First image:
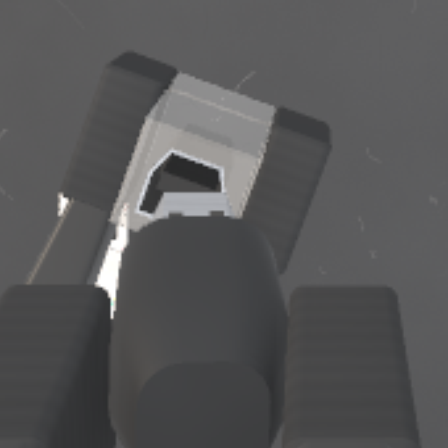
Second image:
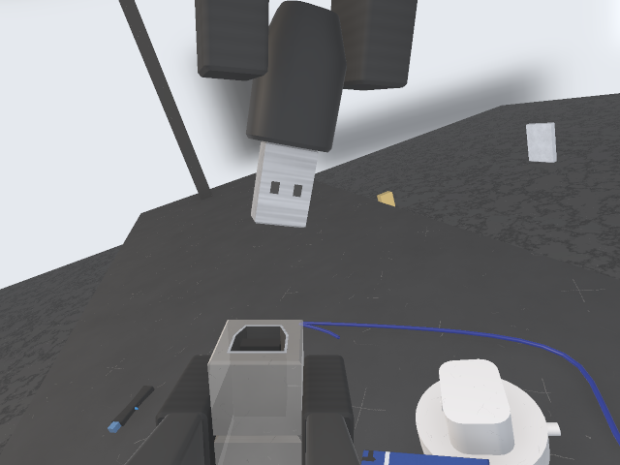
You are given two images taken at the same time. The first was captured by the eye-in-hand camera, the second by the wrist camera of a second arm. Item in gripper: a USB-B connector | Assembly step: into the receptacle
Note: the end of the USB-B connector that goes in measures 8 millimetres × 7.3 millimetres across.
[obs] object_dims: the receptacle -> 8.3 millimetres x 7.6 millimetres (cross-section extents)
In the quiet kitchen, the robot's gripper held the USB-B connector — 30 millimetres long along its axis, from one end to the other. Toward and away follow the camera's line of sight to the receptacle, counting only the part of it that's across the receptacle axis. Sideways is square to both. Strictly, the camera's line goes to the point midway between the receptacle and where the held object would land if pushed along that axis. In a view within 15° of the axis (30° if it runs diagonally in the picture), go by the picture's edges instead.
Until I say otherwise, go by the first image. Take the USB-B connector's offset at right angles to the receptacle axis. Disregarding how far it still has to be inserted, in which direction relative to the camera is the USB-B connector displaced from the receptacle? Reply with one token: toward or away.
toward
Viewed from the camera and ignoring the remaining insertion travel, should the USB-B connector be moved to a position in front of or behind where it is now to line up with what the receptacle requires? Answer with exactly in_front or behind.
behind
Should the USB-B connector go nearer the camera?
No
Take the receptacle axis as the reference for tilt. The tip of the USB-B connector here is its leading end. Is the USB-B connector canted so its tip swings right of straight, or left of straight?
Left
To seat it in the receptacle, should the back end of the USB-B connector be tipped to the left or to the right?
left
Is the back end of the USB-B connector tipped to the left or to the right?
right
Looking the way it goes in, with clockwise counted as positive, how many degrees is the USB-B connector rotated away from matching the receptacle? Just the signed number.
-17
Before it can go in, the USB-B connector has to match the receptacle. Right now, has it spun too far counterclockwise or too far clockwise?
counterclockwise
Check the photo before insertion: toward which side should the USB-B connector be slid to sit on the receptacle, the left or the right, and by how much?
The left, 2.3 mm
